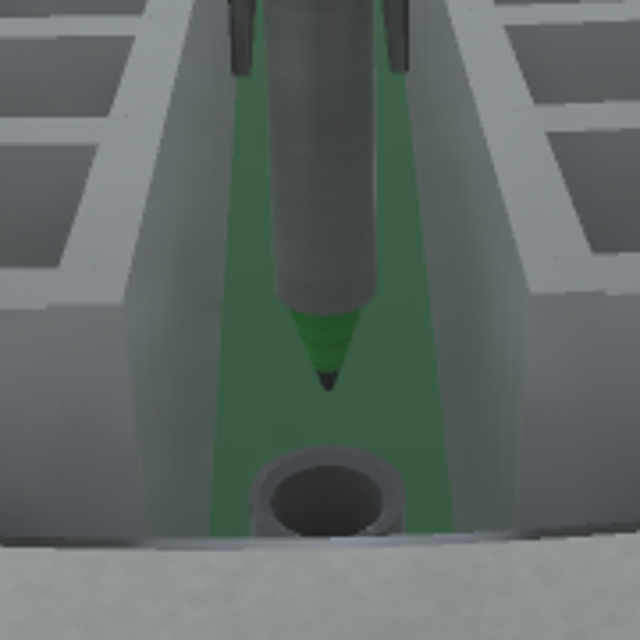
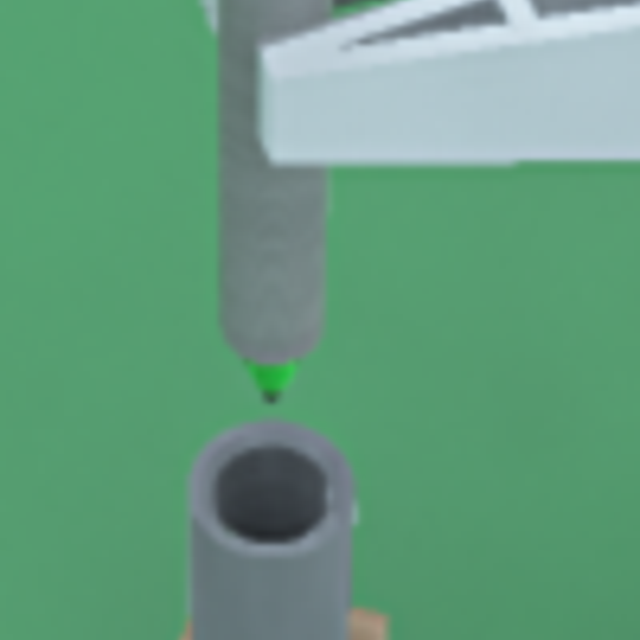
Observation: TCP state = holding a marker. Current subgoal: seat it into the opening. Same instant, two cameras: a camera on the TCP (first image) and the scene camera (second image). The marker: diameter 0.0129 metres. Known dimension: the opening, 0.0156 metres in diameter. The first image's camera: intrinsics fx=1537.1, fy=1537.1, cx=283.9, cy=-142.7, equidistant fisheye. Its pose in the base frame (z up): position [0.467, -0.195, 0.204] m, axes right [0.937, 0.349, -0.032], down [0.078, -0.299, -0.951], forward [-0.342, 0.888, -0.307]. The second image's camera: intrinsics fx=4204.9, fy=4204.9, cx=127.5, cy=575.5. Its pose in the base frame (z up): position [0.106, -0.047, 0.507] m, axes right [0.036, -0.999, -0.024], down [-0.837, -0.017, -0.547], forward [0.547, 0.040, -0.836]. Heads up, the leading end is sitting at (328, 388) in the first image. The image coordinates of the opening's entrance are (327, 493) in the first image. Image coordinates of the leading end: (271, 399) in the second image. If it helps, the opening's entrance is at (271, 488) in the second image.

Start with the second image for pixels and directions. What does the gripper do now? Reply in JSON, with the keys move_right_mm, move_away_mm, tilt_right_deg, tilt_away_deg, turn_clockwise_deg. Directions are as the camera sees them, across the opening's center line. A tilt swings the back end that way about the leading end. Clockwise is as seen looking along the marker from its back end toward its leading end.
{"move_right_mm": 0.0, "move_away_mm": -0.5, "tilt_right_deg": 0, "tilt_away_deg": 0, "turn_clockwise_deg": 0}
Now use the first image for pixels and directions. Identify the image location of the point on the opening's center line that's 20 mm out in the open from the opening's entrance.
(324, 380)
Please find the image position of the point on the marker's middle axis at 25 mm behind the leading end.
(324, 227)
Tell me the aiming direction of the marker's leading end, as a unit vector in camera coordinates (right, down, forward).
[0.03, 0.95, 0.31]
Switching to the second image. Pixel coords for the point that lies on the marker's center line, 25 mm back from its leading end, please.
(272, 278)
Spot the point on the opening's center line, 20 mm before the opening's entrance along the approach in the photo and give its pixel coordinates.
(272, 397)
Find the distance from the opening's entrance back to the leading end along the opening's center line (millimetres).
18.8 mm
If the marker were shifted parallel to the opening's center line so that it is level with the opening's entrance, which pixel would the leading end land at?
(270, 485)
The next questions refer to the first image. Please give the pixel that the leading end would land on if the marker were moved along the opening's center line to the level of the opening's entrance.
(330, 494)
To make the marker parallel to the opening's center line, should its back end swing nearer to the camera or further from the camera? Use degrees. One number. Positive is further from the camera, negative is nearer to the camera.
0
